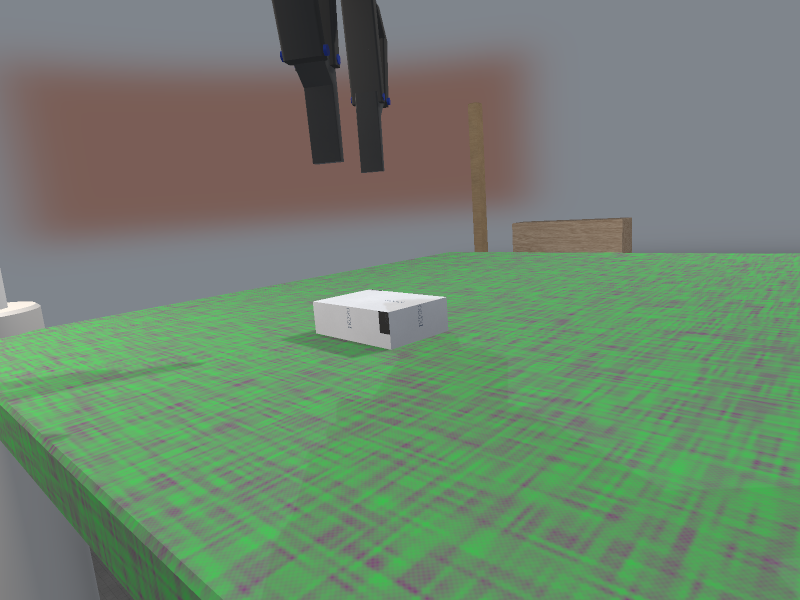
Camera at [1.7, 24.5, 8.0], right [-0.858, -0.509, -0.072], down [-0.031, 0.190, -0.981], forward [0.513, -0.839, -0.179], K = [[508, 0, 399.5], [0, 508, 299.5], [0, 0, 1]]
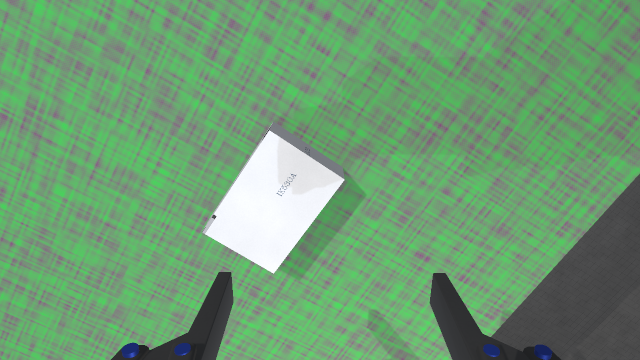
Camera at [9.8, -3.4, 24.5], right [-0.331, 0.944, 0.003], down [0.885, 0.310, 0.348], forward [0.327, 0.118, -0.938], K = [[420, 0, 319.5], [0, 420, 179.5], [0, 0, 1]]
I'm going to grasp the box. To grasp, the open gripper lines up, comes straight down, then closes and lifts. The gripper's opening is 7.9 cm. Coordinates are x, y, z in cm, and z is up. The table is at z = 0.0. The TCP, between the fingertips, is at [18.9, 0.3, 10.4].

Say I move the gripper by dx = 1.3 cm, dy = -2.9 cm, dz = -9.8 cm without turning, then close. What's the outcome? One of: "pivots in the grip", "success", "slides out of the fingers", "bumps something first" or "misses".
success

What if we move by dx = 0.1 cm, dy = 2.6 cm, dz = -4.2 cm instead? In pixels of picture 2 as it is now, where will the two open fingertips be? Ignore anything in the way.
[297, 254] and [455, 255]
